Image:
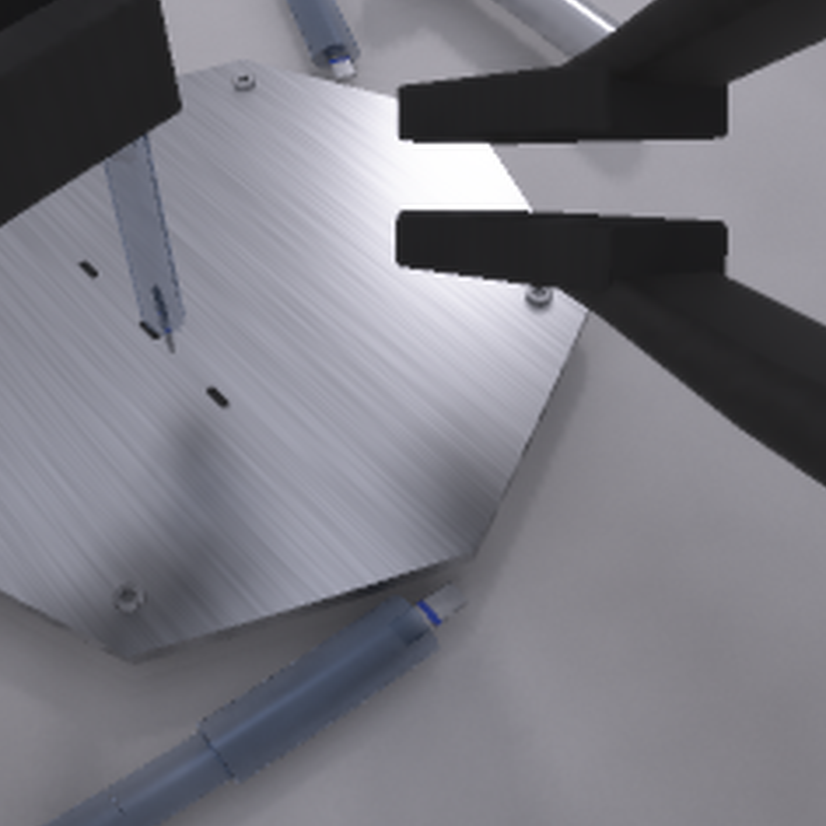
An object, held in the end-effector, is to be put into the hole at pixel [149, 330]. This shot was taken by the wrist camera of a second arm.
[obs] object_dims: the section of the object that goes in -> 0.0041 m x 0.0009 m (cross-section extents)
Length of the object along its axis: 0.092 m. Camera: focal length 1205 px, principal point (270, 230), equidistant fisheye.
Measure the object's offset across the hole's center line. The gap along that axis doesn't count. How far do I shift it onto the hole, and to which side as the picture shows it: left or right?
2.3 mm to the left

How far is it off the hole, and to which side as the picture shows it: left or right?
2.3 mm to the right

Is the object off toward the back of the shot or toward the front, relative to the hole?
Toward the front

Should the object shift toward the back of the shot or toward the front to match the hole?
Toward the back

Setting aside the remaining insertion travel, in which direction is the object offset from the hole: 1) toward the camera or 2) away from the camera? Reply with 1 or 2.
1
